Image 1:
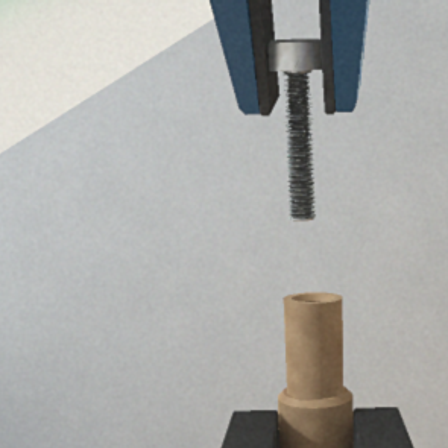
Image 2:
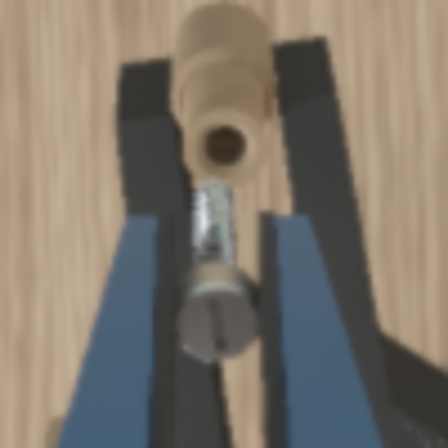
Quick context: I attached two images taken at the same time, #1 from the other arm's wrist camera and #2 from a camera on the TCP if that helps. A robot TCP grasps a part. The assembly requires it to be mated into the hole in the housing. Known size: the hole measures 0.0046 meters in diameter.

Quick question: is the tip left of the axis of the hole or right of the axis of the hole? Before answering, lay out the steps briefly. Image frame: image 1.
Tip at (302, 219), hole at (312, 297)
Gap along the axis ≈ 11.4 mm
Pushed straight in, it lands at (304, 297)
Its miss has a component of 8.3 px left
Scale that way ≈ 6.69 px/mm
Offset = 8.3 / 6.69 = 1.2 mm
Final answer: Left
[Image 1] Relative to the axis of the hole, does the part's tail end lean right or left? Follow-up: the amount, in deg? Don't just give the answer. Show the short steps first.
Tip at (302, 219)
20 mm back along its center line: (297, 65)
If it were straight, that would be at (298, 66)
The difference has a component of 0.8 px left
At about 7.44 px/mm, that's 0.8 / 7.44 = 0.1 mm
Its tail end leans asin(0.1 / 20) = 0° that way
Final answer: 0°
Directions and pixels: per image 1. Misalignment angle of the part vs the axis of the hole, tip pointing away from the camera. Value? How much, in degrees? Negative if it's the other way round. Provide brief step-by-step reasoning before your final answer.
If it were straight, the part would be seen about 85° from end-on
It's seen about 81° from end-on
Its tail end leans 85 - 81 = 4° closer to the camera, so its tip points farther from the camera
Final answer: 4
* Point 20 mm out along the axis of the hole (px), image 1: (309, 155)
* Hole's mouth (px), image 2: (225, 149)
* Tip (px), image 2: (214, 196)
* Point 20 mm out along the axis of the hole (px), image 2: (228, 232)
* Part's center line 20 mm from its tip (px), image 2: (217, 305)
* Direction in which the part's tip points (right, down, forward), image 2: [-0.04, -0.26, 0.96]
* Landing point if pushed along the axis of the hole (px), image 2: (213, 151)
